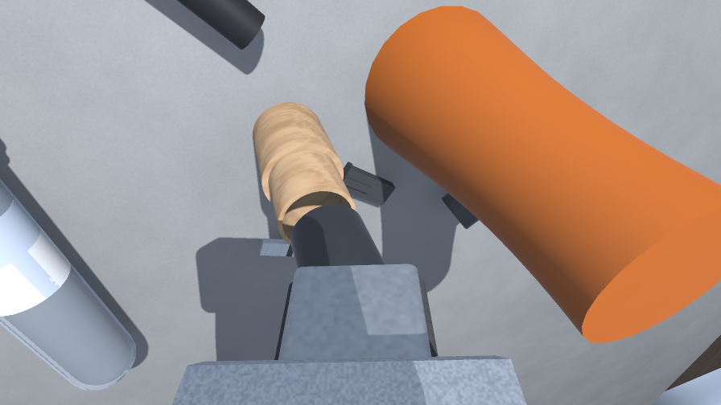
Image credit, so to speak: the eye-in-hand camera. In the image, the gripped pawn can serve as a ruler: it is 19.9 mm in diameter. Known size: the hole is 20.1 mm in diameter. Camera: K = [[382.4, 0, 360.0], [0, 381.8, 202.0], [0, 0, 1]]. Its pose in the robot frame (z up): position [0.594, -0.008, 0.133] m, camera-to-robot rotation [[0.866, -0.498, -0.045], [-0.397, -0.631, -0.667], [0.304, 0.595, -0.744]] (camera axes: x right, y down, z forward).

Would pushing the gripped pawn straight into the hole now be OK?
Not yet. Tilt the gripped pawn's tail end 3° away from the camera, pivoting on its leading end. Shift the gripped pawn 0.001 m left and 0.001 m away from the camera. Then guide it straight in.
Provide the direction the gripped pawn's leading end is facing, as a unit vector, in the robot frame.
[-0.02, -0.05, -1.00]
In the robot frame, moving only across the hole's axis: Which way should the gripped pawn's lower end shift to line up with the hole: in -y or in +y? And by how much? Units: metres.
0.001 m -y
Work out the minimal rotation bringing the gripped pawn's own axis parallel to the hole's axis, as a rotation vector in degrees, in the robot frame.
[3, -1, 0]
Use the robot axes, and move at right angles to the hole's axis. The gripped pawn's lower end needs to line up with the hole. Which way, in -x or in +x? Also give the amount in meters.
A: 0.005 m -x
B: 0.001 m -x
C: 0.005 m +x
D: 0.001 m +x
B
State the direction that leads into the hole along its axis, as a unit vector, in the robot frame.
[0.00, 0.00, -1.00]
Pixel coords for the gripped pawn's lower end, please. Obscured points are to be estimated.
[327, 234]
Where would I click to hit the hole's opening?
[318, 220]
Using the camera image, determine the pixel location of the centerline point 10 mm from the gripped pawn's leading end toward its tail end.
[337, 259]
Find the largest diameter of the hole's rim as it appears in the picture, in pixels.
71
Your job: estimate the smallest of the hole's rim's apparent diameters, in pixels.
53
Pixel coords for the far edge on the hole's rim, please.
[326, 243]
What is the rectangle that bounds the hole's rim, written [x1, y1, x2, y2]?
[282, 191, 352, 246]
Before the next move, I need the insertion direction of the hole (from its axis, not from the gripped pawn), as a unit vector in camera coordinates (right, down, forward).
[-0.30, -0.59, 0.74]
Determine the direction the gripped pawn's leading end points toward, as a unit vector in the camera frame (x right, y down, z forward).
[-0.30, -0.56, 0.77]
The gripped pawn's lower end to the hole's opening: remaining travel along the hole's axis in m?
0.008 m
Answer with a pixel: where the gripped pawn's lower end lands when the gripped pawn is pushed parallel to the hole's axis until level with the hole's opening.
[320, 215]
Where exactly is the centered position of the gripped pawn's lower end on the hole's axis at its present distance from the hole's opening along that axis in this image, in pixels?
[324, 239]
